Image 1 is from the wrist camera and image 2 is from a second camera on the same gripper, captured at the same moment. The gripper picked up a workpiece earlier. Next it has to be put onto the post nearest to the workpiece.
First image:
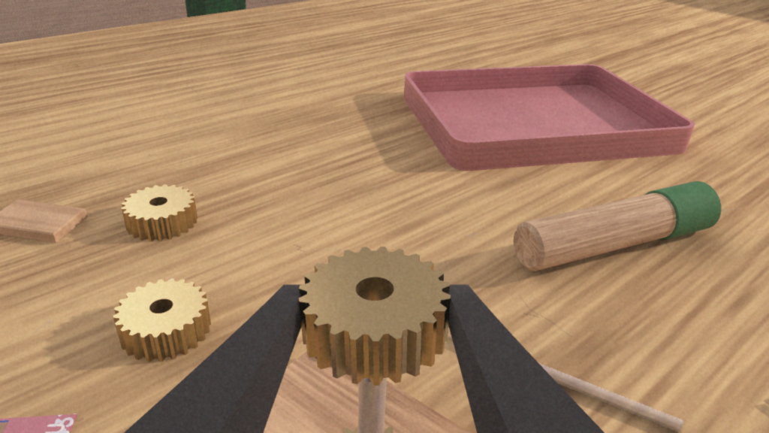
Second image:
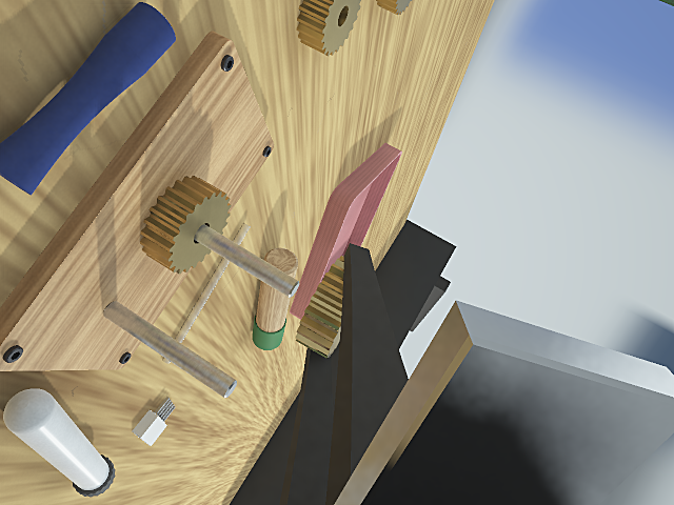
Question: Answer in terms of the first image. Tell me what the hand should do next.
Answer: Swing the workpiece's rear end 2° right, pivoting on its leading end. Move the workpiece 4 mm closer to the camera. Then guide it straight on.
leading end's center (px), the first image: (375, 330)
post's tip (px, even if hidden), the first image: (373, 369)
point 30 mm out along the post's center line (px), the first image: (376, 259)
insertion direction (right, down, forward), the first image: [-0.04, 0.85, 0.52]
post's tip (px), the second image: (295, 290)
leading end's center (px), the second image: (320, 298)
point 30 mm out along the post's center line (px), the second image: (375, 338)
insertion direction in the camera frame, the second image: [-0.85, -0.50, 0.17]
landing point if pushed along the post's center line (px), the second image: (299, 285)
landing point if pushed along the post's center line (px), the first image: (374, 356)

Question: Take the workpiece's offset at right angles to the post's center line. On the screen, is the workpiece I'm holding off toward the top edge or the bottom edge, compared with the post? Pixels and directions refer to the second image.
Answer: top

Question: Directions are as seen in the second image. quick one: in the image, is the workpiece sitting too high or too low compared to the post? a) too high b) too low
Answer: a
